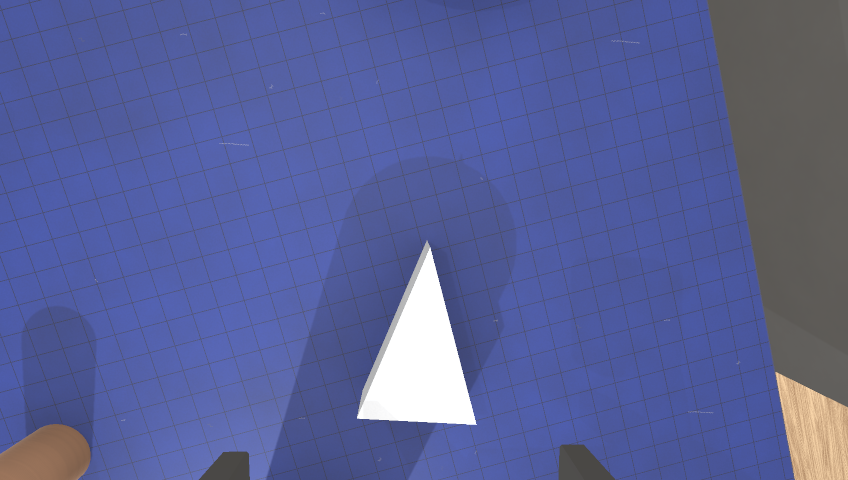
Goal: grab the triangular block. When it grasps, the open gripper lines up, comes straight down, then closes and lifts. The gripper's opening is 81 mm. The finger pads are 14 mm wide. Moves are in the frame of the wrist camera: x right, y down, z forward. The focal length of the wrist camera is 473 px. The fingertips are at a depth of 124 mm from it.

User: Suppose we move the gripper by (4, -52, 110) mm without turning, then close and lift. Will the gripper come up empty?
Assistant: No.

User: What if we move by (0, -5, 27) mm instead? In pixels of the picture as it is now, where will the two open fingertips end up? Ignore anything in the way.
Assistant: (281, 415) and (534, 410)

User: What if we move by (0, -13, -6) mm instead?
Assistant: (240, 435) and (566, 428)

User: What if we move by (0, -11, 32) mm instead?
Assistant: (285, 393) and (531, 388)

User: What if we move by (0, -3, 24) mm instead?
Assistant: (277, 425) and (537, 421)

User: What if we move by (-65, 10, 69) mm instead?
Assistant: (151, 413) and (352, 410)
